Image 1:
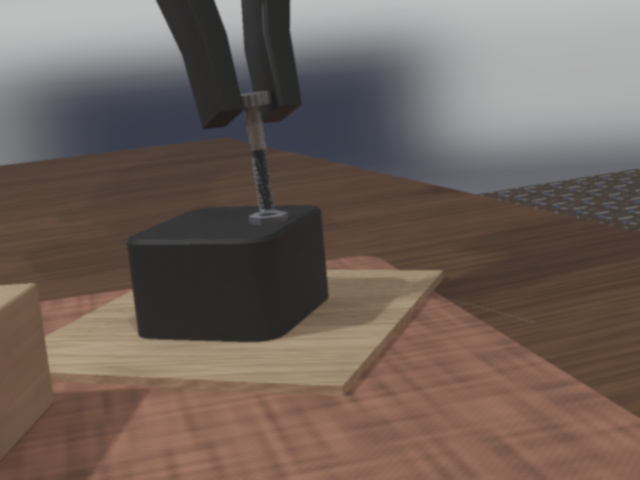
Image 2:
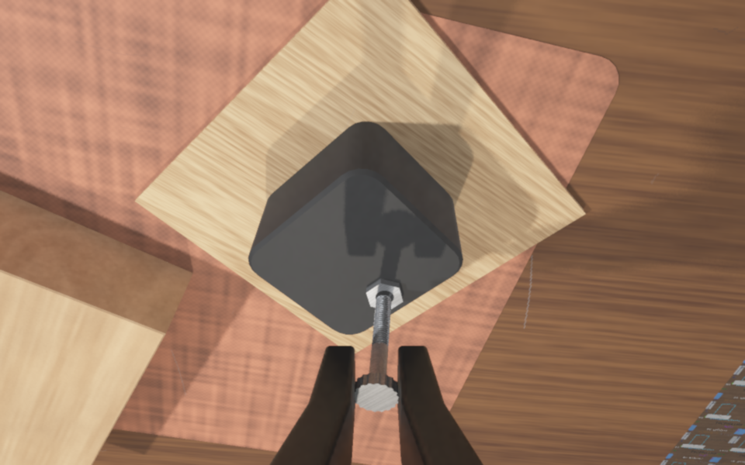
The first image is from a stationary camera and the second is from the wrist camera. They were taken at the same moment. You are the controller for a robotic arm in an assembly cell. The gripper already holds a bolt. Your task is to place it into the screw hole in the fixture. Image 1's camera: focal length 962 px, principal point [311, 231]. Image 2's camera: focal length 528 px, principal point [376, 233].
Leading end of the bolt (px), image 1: [267, 210]
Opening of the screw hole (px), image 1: [268, 214]
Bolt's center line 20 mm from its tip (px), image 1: [259, 157]
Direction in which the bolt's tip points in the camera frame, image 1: [0.13, 0.97, 0.21]
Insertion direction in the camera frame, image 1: [0.09, 0.98, 0.20]
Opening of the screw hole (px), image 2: [384, 297]
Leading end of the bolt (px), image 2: [383, 300]
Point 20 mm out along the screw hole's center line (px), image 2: [384, 337]
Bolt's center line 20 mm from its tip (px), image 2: [380, 340]
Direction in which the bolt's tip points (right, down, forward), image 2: [0.07, -0.60, 0.80]
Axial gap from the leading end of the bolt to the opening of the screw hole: 1.6 mm
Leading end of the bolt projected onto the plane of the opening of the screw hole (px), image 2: [383, 297]
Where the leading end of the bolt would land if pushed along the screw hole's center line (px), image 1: [267, 214]

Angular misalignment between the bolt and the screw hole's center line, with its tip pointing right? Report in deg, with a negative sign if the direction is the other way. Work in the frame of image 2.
3

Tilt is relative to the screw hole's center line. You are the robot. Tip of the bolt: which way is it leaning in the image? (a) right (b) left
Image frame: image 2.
a

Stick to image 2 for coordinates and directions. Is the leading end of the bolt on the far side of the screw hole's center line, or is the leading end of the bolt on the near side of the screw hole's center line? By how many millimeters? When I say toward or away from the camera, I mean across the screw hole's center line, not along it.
0.1 mm to the far side

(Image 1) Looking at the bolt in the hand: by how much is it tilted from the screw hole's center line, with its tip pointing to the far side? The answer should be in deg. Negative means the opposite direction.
1
